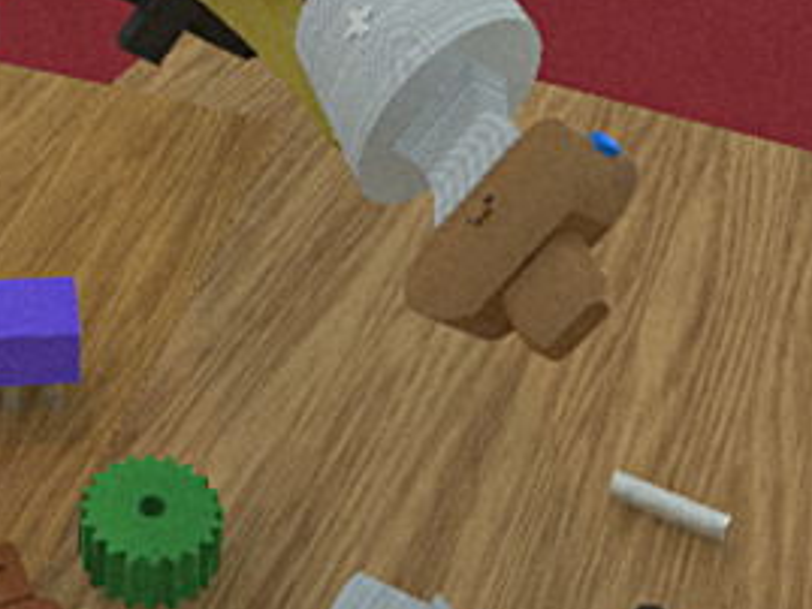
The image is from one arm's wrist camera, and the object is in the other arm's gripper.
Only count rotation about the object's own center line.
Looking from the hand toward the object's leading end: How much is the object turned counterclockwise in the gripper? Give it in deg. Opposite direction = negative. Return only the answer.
0
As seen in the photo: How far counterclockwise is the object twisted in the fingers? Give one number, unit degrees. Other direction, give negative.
0
